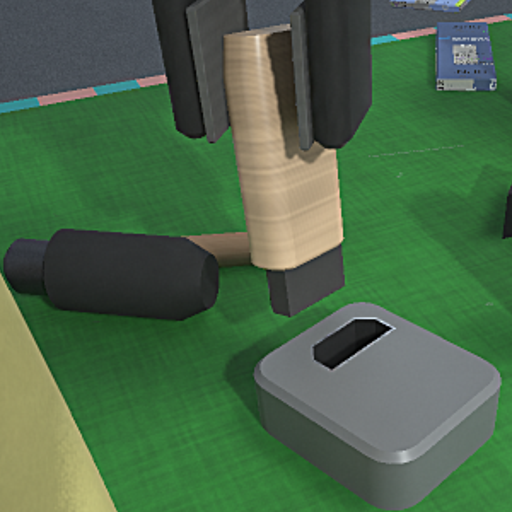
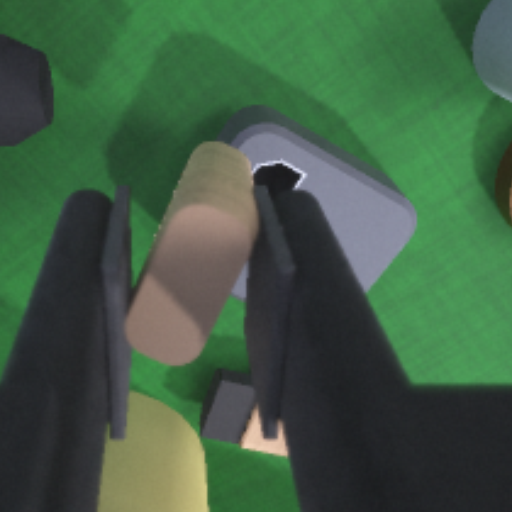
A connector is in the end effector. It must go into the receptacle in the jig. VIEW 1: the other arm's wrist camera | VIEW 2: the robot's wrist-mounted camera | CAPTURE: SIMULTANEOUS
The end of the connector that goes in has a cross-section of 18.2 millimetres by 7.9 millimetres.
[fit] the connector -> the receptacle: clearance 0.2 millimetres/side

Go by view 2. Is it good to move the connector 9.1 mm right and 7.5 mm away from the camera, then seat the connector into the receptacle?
Not yet. Swing the connector's rear end 3° right and 11° away from the camera, pivoting on its tip. Roll it 7° clockwise, as seen from its rear end. Then make that move, and slide it straight in.
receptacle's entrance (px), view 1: [348, 340]
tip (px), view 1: [304, 298]
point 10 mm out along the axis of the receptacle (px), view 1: [347, 301]
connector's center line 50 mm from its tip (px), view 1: [273, 37]
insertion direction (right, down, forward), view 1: [0.02, 0.73, 0.68]
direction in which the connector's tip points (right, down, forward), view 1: [0.07, 0.85, 0.52]
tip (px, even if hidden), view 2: [205, 191]
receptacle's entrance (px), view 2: [258, 204]
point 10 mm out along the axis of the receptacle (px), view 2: [264, 225]
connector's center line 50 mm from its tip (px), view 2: [187, 284]
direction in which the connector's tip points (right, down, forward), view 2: [0.10, -0.29, 0.95]
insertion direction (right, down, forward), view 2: [0.00, -0.46, 0.89]
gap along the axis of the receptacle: 5.9 mm
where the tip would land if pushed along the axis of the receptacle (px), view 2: [204, 179]
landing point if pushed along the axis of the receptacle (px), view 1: [306, 320]
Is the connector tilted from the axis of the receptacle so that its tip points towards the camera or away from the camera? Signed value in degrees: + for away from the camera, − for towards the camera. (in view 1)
-11
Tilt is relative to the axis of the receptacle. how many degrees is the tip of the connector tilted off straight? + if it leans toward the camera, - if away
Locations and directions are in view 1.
+11°
